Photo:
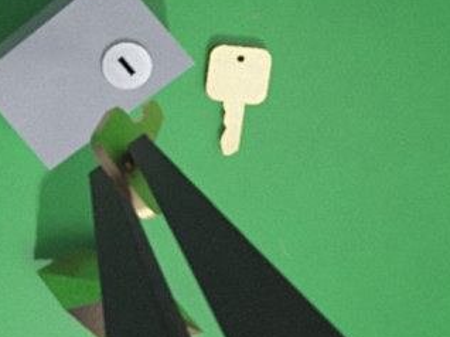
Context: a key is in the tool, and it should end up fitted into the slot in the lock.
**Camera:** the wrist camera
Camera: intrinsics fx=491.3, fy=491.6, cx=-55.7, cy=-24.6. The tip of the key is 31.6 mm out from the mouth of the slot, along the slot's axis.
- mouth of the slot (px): [126, 66]
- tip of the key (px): [154, 104]
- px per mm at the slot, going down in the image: 2.4
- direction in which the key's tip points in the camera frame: [0.52, -0.19, 0.83]
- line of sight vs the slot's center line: 20 degrees

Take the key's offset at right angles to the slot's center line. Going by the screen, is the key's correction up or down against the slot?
The correction is up on the screen.

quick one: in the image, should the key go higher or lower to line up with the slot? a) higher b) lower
a

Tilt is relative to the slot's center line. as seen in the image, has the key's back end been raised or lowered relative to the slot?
it's been lowered.

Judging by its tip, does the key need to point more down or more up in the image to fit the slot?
down

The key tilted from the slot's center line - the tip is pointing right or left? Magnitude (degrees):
right, 24 degrees

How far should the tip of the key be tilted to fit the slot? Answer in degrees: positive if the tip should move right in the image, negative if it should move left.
-24°

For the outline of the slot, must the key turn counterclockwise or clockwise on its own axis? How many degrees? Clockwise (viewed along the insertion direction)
0 degrees
